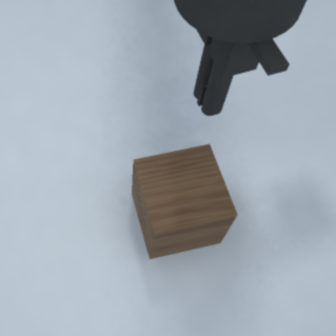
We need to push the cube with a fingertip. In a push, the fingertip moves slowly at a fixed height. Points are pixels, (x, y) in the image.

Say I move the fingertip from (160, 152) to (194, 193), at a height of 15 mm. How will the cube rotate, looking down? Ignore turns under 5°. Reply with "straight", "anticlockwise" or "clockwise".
clockwise

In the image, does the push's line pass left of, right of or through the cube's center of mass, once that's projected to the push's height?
Right of it

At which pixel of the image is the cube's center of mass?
(178, 203)

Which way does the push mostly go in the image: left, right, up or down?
down
